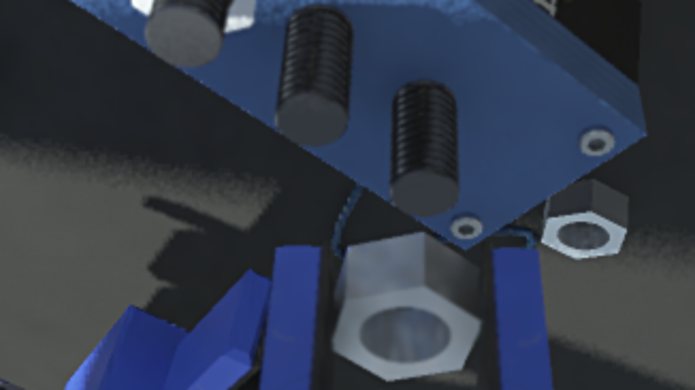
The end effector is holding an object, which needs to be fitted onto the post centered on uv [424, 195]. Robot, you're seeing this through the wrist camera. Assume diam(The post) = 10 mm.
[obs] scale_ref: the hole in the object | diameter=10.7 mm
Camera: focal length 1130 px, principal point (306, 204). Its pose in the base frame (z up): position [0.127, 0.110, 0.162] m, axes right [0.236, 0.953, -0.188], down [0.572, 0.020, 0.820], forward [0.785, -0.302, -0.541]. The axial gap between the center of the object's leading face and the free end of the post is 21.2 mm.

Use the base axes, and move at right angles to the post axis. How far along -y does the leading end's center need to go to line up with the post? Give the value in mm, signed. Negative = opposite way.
-1

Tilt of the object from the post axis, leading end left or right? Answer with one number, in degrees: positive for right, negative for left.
0

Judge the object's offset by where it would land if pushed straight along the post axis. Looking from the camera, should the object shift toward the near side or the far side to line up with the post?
Far side

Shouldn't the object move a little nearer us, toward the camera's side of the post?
No

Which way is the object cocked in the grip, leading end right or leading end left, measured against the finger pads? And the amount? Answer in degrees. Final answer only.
0°

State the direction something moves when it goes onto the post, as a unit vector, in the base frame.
[0.12, -0.15, -0.98]

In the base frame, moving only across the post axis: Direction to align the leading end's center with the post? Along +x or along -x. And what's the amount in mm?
8 mm +x

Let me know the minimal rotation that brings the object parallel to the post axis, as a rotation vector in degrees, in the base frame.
[1, 2, 0]

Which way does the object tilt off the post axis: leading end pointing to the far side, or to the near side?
Far side

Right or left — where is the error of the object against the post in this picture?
Left

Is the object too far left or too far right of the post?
left
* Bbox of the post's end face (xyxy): [390, 171, 458, 218]
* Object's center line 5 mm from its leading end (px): (405, 312)
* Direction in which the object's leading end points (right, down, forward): [0.07, -0.72, 0.70]
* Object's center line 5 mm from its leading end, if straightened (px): (405, 313)
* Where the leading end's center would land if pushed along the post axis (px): (406, 156)
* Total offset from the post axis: 8 mm
